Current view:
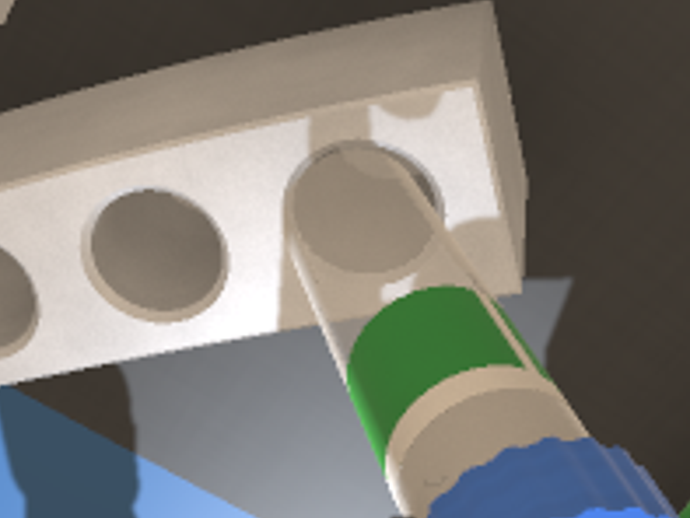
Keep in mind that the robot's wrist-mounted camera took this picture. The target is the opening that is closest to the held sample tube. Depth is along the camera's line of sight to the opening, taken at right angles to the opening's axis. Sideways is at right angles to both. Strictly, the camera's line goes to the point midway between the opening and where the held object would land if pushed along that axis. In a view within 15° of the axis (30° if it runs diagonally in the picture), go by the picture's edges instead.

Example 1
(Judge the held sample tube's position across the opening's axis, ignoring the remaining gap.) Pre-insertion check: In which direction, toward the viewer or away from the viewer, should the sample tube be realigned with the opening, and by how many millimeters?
Away from the viewer, 7.5 mm

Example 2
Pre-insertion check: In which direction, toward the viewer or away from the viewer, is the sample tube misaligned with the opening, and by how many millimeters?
Toward the viewer, 7.5 mm

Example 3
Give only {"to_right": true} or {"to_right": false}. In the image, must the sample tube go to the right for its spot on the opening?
{"to_right": true}

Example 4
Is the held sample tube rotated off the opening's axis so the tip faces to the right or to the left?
left

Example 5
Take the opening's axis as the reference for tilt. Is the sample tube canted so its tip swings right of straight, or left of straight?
Left
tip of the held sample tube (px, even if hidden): [349, 212]
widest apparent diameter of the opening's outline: 145 px
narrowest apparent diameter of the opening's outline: 128 px
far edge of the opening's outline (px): [343, 274]
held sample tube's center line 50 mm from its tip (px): [420, 341]
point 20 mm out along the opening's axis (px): [349, 260]
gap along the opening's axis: 15.2 mm
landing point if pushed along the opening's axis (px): [360, 180]
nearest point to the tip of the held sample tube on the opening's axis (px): [352, 248]
